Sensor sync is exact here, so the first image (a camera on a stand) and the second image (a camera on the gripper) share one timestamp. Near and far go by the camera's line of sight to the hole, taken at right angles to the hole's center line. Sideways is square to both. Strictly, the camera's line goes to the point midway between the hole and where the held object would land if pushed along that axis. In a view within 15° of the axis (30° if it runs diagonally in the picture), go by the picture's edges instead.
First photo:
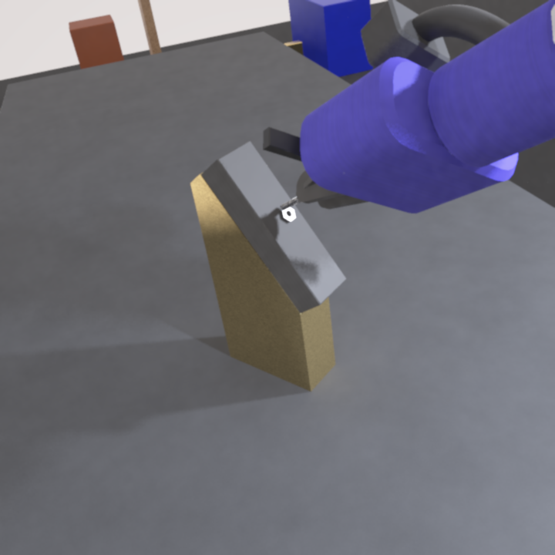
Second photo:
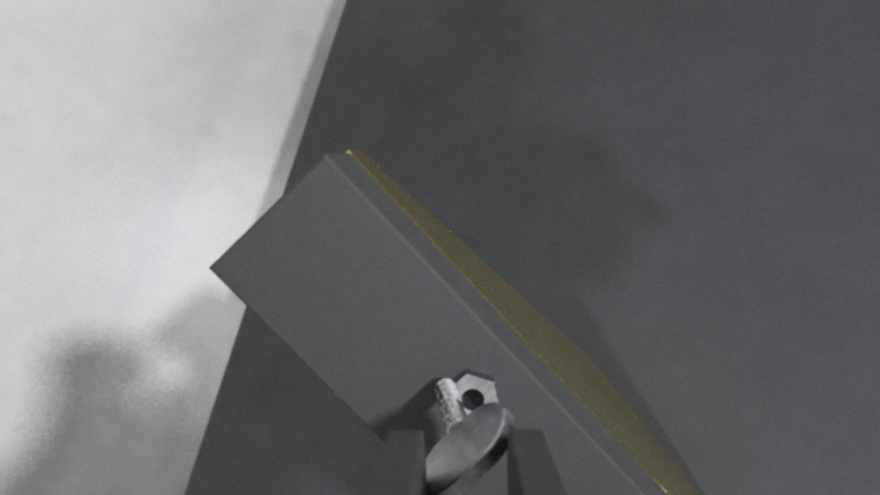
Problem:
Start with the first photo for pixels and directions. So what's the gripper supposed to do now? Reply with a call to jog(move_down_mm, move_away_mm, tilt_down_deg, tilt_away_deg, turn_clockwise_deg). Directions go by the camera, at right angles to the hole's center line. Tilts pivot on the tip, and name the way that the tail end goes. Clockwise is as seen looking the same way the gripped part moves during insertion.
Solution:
jog(5.2, 2.2, -5, -7, 0)
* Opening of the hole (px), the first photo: (288, 213)
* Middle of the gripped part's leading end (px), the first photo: (282, 207)
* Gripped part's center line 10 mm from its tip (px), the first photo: (293, 202)
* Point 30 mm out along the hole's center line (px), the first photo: (318, 194)
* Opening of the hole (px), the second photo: (472, 399)
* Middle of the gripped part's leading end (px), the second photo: (445, 387)
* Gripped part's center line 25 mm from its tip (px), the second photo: (469, 461)
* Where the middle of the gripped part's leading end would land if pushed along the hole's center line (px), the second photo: (445, 386)
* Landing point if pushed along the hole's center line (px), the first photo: (282, 208)
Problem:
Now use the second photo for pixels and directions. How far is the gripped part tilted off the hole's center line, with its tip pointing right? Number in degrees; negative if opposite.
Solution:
-9
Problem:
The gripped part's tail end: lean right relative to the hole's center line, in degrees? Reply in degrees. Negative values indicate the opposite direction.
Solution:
9
